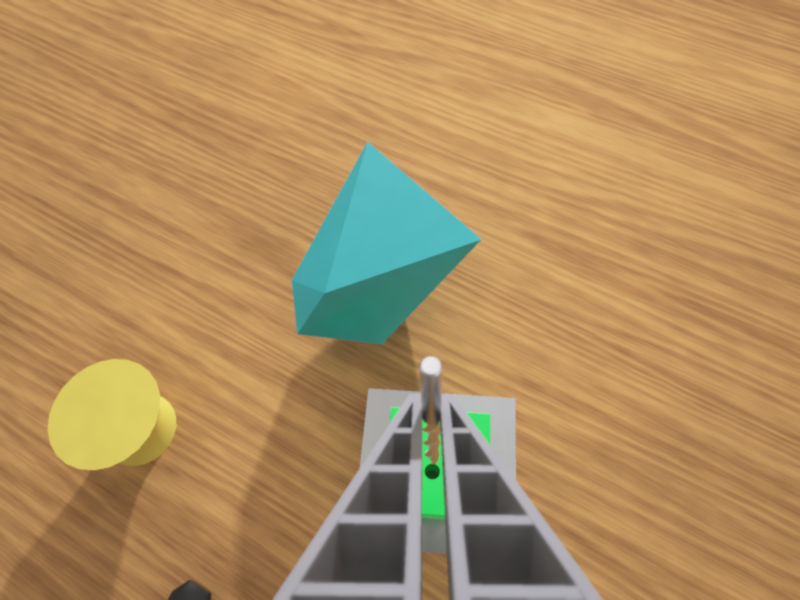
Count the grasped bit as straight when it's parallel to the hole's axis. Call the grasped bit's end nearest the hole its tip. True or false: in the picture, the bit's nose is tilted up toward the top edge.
False
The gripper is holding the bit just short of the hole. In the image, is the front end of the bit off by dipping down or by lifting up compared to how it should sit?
down
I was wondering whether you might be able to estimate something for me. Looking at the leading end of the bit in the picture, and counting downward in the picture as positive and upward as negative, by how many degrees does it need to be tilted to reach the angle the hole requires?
-5°
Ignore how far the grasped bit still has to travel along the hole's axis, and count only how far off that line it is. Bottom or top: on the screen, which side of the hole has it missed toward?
bottom
